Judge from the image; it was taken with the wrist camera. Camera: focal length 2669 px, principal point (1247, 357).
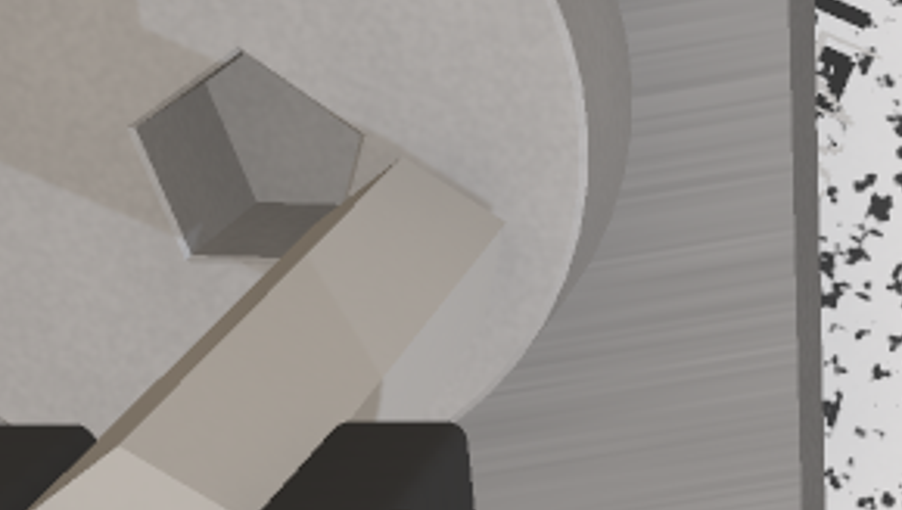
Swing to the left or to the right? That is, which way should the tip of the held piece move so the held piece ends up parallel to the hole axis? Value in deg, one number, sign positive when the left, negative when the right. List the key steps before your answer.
Tip at (414, 252)
30 mm back along its center line: (275, 412)
If it were straight, that would be at (271, 399)
The difference has a component of 2.6 px to the right
At about 16.49 px/mm, that's 2.6 / 16.49 = 0.2 mm
Its tail end leans asin(0.2 / 30) = 0° that way
So: 0
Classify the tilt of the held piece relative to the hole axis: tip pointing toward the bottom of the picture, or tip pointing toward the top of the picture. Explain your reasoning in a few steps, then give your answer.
Tip at (414, 252)
30 mm back along its center line: (275, 412)
If it were straight, that would be at (271, 399)
The difference has a component of 12.6 px toward the bottom of the picture
At about 15.54 px/mm, that's 12.6 / 15.54 = 0.8 mm
Its tail end leans asin(0.8 / 30) = 2° that way, so its tip points toward the top of the picture
So: Up
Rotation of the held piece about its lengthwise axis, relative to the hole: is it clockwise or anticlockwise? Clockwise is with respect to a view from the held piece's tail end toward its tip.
Anticlockwise
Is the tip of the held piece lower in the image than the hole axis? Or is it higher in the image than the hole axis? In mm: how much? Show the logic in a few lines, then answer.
Tip at (414, 252), hole at (249, 168)
Gap along the axis ≈ 1.8 mm
Pushed straight in, it lands at (421, 245)
Its miss has a component of 77.6 px toward the bottom of the picture
Scale that way ≈ 13.53 px/mm
Offset = 77.6 / 13.53 = 5.7 mm
So: 5.7 mm lower
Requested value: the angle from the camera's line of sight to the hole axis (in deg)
25
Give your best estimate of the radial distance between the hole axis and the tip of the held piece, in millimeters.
13.0
